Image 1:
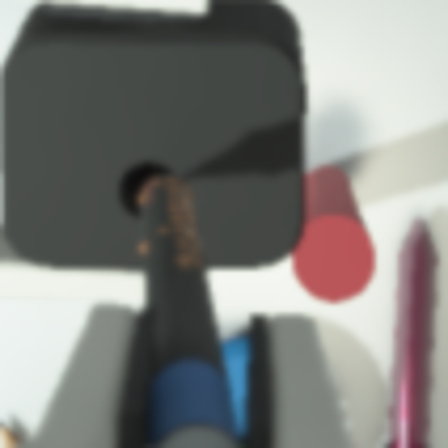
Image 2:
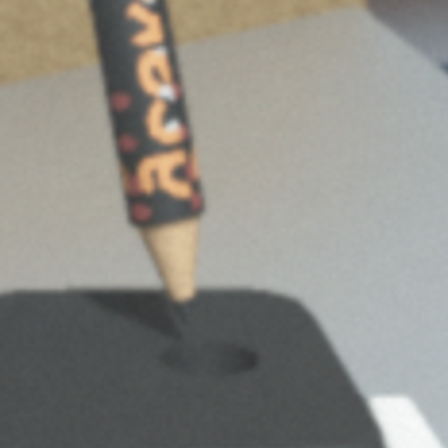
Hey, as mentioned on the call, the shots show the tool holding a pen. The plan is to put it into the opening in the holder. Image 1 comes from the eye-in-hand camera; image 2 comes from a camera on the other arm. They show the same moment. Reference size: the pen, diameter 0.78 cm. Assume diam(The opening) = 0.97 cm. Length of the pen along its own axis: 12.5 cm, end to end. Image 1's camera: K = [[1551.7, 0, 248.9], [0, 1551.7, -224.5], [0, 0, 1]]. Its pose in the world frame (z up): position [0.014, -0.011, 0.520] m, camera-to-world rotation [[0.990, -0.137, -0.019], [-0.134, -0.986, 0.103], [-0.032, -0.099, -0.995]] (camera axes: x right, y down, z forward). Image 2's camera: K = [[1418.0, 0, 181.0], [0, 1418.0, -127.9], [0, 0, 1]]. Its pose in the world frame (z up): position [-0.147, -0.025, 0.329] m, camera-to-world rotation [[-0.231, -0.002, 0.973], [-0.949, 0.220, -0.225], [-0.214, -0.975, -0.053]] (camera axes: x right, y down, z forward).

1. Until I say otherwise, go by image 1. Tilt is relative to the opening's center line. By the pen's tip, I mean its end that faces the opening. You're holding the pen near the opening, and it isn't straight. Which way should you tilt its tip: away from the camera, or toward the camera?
toward
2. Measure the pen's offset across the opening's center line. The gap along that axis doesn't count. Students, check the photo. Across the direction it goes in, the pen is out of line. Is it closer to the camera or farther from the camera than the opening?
Closer
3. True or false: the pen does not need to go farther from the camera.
False
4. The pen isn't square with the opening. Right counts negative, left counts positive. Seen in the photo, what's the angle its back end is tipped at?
-3°
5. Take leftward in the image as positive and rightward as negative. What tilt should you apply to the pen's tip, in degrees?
-3°
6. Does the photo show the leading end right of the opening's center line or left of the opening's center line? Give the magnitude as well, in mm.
Right, 2.5 mm
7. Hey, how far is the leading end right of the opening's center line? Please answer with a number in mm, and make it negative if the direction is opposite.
2.5
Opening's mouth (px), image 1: (148, 191)
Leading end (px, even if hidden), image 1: (165, 185)
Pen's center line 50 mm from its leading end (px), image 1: (175, 270)
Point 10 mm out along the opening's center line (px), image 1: (144, 218)
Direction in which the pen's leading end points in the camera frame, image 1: [-0.08, 0.06, 1.00]
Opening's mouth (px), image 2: (209, 358)
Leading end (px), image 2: (187, 322)
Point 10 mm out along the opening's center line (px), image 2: (211, 254)
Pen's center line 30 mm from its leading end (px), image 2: (131, 20)
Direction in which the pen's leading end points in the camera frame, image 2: [0.18, 0.98, -0.06]
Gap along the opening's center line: 2.6 mm
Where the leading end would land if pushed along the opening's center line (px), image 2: (186, 349)
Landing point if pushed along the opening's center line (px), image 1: (166, 179)
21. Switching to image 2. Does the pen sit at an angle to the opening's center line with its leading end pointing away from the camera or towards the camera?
Towards
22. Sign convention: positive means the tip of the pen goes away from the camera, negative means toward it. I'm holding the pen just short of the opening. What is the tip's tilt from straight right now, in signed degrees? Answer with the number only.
-3
